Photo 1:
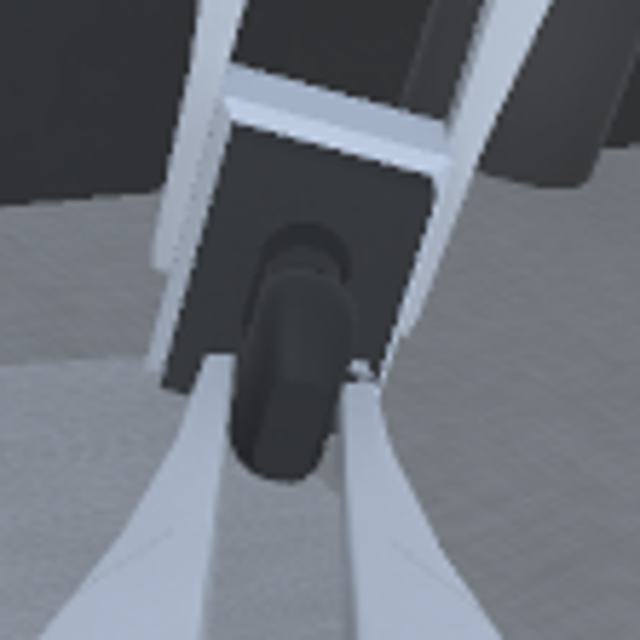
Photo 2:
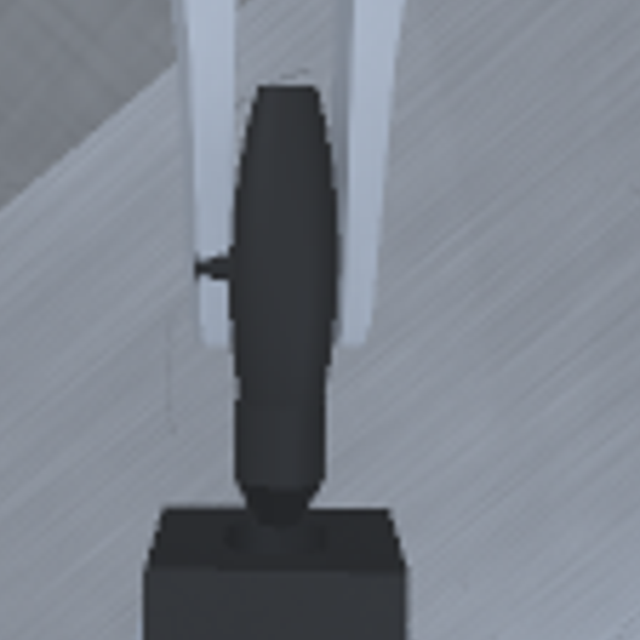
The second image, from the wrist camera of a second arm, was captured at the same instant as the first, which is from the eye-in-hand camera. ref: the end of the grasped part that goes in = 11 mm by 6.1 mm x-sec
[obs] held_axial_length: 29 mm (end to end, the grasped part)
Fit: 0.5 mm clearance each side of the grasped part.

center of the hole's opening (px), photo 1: (296, 293)
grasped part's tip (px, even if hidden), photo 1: (294, 300)
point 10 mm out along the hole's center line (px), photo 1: (295, 332)
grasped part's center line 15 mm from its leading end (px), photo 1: (292, 362)
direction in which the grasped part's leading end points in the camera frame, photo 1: [0.02, -0.32, 0.95]
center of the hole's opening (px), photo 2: (276, 536)
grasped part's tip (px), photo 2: (278, 519)
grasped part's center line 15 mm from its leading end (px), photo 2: (283, 299)
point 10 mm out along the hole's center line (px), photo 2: (280, 391)
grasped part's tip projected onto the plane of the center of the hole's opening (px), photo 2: (277, 536)
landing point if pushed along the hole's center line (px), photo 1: (294, 295)

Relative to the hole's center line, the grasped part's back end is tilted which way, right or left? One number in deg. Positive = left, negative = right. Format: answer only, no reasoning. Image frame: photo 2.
0.0

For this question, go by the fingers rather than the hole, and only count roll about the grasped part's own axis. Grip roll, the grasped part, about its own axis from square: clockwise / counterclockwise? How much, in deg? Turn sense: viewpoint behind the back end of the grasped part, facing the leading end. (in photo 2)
13.1° clockwise

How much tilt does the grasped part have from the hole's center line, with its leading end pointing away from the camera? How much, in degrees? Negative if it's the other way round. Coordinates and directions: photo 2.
-0.3

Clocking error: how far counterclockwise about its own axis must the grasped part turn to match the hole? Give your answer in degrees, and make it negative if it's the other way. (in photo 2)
0.0

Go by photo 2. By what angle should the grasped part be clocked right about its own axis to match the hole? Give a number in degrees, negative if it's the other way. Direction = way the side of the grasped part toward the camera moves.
0.0
